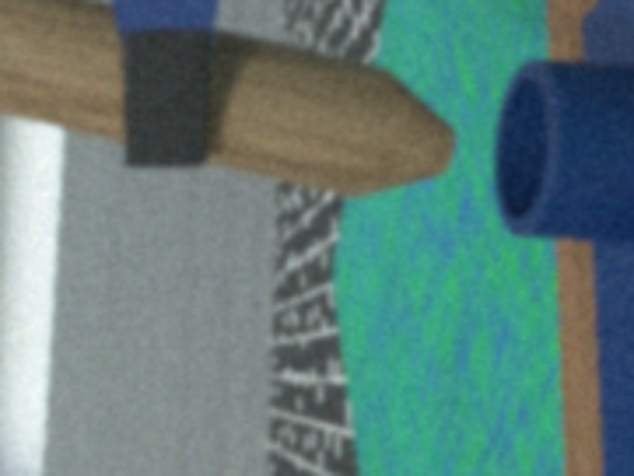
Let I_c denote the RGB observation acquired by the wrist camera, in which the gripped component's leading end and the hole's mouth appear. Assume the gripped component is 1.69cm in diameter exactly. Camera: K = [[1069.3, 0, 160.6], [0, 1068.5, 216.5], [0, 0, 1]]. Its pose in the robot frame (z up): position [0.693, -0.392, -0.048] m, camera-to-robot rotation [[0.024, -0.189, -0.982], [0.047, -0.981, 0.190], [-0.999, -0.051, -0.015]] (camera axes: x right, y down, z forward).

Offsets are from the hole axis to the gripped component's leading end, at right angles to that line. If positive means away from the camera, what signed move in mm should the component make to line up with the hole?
+3.1 mm

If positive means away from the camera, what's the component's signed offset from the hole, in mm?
-3.1 mm

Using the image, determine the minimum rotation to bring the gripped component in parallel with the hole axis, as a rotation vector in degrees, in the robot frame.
[11, 0, 0]

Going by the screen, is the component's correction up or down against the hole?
The correction is up on the screen.

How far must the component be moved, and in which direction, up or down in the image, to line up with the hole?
0.9 mm up

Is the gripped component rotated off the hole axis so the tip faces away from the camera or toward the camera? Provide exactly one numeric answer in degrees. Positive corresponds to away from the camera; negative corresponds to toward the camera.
-3

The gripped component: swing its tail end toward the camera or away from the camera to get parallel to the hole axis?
Toward

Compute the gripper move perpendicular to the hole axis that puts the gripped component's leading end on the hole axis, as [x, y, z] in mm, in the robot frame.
[-2.8, 1.7, 0.0]

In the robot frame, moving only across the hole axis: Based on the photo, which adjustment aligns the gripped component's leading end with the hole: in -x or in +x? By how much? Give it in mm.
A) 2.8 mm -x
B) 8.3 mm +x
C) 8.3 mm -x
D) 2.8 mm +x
A

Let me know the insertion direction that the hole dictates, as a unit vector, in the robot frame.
[0.00, 0.00, -1.00]
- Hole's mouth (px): (521, 148)
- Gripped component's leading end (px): (448, 152)
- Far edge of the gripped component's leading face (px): (442, 151)
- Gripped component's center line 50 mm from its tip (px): (62, 61)
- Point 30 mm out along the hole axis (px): (289, 136)
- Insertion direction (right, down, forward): [1.00, 0.05, 0.01]
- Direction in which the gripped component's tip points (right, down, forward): [0.97, 0.23, -0.02]
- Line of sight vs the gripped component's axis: 77°
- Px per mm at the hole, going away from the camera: 2.7
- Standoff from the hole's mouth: 10.3 mm
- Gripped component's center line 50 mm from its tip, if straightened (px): (51, 131)
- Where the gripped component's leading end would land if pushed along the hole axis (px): (529, 156)
